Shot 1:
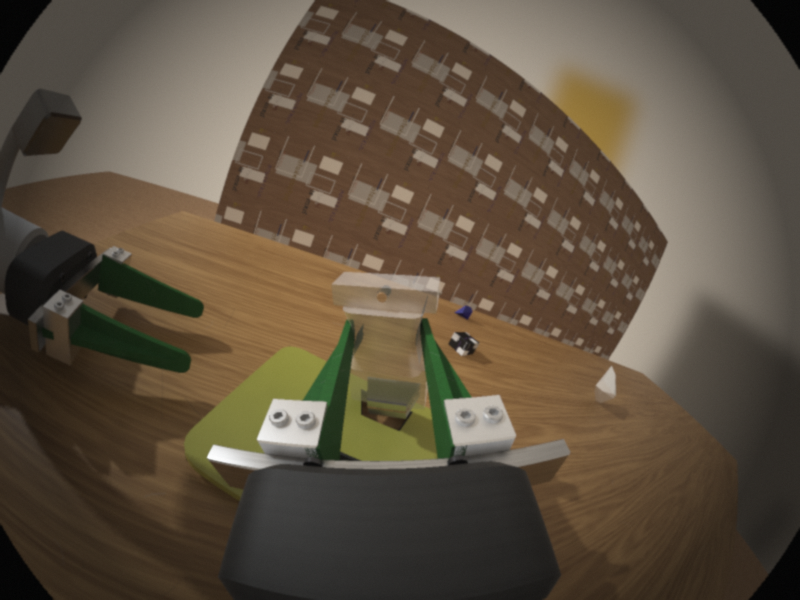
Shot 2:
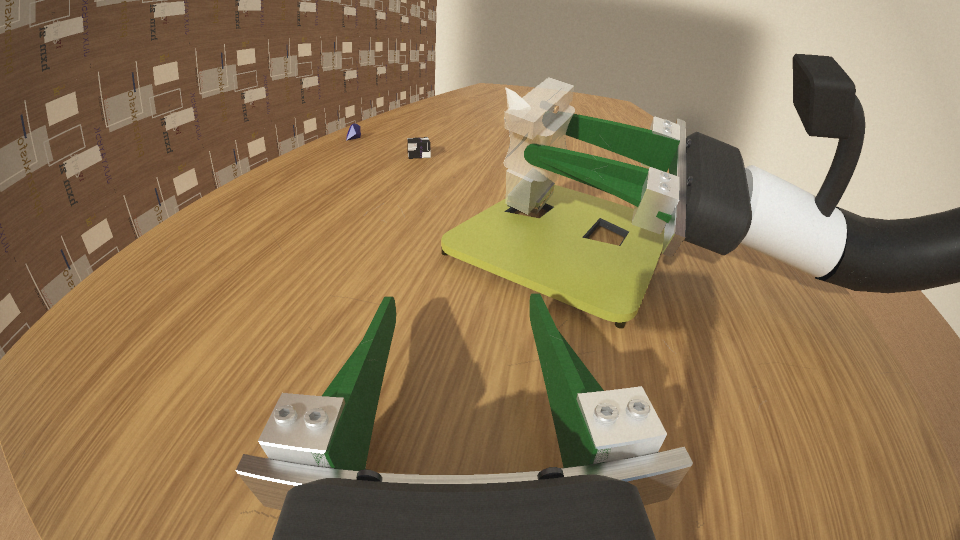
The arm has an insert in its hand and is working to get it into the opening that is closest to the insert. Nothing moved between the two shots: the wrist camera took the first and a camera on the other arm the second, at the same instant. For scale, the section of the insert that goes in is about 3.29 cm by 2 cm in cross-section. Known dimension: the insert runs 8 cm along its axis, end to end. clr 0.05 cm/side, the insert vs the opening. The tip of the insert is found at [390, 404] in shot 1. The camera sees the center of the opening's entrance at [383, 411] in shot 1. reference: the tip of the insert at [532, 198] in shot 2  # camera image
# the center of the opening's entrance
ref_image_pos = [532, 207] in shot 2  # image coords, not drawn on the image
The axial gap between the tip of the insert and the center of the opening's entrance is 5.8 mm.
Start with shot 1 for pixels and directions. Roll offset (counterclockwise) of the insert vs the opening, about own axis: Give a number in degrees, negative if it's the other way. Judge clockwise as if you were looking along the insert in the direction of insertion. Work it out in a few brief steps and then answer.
Across its lower end, its midline runs from [366, 401] to [415, 408]
Matched to the opening, that would run from [366, 401] to [415, 407]
So it's rolled about 1° clockwise
So: -1
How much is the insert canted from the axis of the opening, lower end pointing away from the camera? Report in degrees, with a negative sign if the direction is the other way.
14
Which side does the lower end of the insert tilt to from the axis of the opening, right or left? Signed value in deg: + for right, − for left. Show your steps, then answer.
Lower end at [390, 404]
50 mm back along its center line: [388, 336]
If it were straight, that would be at [427, 337]
The difference has a component of 34.7 px left
At about 1.94 px/mm, that's 34.7 / 1.94 = 17.9 mm
Its tail end leans asin(17.9 / 50) = 21° that way, so its lower end points right
So: 21
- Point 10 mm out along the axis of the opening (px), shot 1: [390, 400]
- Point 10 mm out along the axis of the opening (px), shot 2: [533, 194]
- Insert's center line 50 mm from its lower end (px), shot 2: [538, 140]
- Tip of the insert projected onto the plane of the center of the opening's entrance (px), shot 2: [531, 206]
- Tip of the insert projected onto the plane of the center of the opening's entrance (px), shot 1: [387, 411]
